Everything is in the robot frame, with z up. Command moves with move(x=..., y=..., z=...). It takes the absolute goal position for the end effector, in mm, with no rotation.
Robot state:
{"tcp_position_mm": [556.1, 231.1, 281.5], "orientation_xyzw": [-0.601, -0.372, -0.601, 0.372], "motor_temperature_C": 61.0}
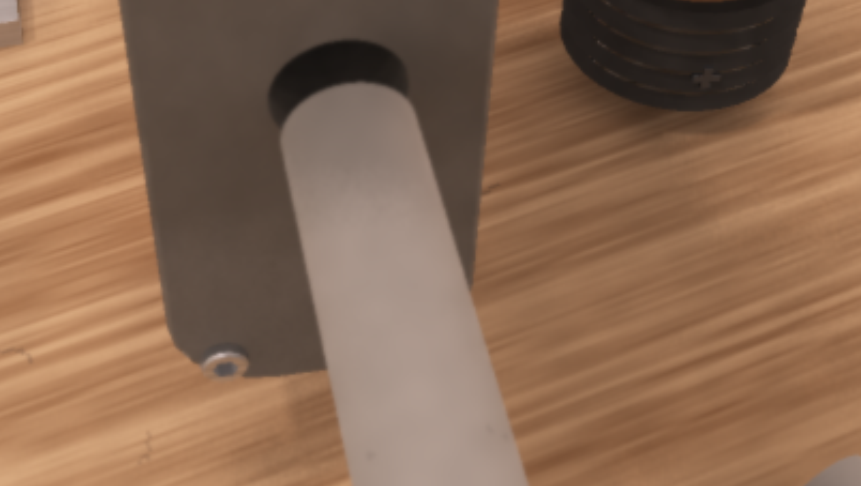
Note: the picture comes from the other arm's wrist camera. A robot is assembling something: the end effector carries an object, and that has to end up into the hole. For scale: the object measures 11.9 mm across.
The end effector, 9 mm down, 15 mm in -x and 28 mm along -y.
move(x=541.1, y=203.1, z=272.5)
